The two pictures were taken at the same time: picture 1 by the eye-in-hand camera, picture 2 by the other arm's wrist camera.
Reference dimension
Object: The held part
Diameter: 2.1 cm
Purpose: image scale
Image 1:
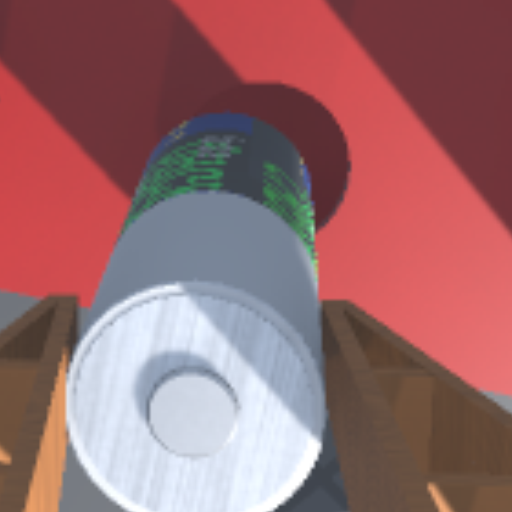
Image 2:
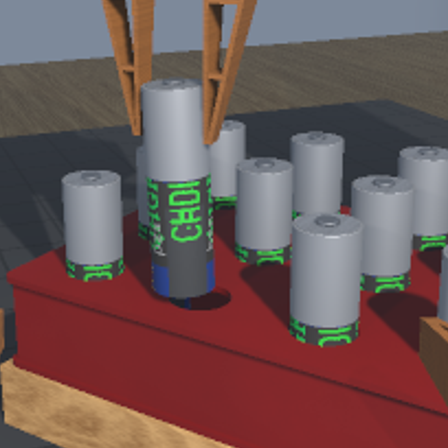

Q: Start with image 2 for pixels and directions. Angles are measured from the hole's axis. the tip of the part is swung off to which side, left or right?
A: right

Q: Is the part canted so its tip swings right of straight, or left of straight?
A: Right

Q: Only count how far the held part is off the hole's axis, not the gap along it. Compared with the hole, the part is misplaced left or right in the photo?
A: Left

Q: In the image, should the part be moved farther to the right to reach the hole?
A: Yes

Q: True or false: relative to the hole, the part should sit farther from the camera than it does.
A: True

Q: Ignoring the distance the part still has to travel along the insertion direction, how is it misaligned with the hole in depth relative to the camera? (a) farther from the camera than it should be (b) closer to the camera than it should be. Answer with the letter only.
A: b
